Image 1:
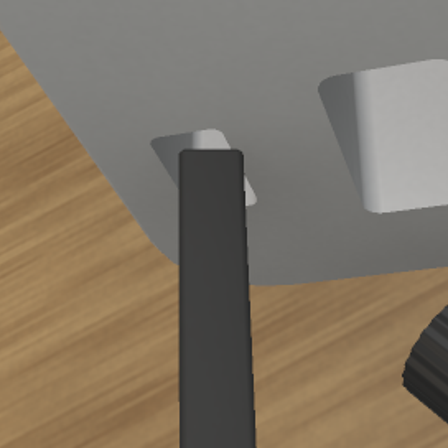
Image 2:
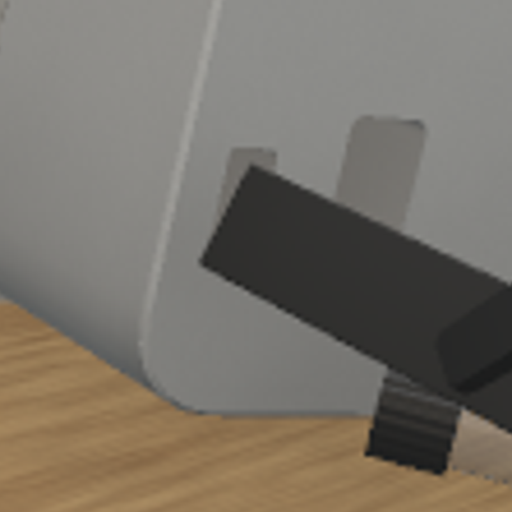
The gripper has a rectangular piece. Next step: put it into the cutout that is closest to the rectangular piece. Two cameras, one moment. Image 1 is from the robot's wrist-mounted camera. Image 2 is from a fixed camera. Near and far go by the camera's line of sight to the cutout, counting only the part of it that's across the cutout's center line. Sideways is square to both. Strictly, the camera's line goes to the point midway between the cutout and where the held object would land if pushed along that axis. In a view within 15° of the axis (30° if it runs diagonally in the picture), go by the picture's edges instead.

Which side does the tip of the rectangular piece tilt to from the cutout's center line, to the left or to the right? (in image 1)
left
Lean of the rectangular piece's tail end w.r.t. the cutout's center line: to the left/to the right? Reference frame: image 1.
right
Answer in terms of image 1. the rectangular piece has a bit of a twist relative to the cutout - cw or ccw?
cw
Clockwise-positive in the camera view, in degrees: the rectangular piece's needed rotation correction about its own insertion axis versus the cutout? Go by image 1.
-18°
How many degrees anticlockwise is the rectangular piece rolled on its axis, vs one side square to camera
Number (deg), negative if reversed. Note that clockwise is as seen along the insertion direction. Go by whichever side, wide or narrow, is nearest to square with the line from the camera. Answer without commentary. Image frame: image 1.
-2
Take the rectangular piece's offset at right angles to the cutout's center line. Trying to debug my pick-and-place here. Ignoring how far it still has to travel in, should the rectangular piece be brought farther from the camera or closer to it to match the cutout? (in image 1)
Closer
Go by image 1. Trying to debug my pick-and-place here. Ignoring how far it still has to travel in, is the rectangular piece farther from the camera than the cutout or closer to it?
Farther
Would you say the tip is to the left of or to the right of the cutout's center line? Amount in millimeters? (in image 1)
0.3 mm right
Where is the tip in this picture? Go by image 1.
(209, 183)
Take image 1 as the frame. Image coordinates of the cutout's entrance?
(205, 172)
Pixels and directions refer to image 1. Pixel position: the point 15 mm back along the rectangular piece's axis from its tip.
(213, 350)
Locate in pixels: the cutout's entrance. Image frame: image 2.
(241, 207)
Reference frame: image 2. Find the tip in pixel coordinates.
(239, 221)
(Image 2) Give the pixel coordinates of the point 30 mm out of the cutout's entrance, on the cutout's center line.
(435, 303)
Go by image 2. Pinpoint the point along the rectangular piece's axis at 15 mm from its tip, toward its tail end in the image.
(333, 268)
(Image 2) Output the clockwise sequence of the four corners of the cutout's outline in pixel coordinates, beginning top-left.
(231, 146), (279, 150), (251, 266), (203, 264)
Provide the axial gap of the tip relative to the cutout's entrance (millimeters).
0.2
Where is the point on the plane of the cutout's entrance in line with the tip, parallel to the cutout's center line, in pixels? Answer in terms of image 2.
(237, 220)
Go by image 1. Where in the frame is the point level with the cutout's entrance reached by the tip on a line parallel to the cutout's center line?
(209, 181)
